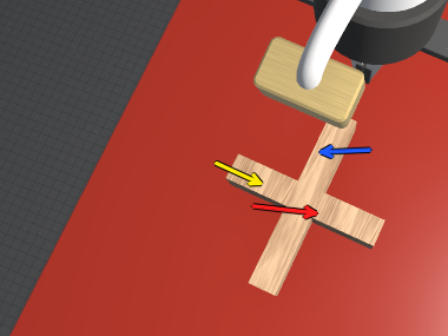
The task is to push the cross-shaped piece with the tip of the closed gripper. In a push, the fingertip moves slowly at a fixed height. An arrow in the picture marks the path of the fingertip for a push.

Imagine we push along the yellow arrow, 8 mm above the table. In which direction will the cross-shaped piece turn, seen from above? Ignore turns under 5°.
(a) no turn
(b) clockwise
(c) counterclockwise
a
